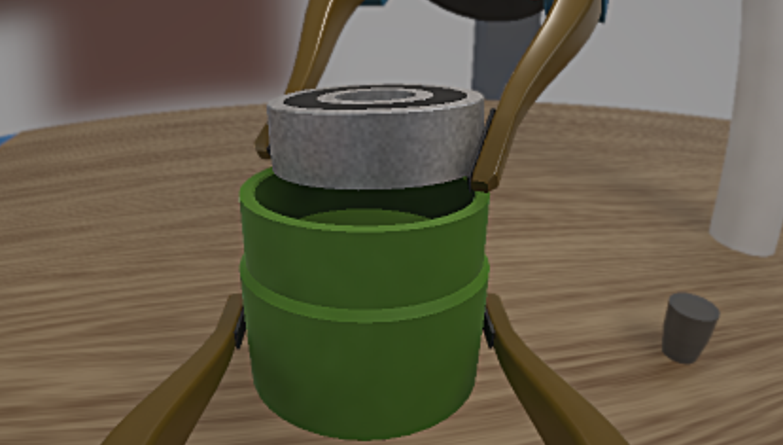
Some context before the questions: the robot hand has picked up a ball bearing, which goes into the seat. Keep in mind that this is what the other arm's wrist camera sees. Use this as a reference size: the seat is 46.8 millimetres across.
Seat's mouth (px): (364, 184)
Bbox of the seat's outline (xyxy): [254, 156, 474, 224]
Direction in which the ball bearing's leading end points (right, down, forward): [0.04, 0.88, 0.47]
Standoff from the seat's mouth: 4.0 mm
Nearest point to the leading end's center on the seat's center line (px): (364, 166)
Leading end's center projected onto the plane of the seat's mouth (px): (377, 176)
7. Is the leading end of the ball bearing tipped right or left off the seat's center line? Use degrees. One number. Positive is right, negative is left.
3
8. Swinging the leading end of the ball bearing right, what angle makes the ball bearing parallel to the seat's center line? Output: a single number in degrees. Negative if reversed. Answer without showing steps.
-3
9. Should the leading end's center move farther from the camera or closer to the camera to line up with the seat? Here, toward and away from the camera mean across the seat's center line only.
Closer
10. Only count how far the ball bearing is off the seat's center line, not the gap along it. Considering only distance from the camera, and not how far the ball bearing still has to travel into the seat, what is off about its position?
It is too far from the camera
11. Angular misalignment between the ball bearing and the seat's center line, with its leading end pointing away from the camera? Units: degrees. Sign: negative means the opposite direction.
-1
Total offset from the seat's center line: 6.3 mm
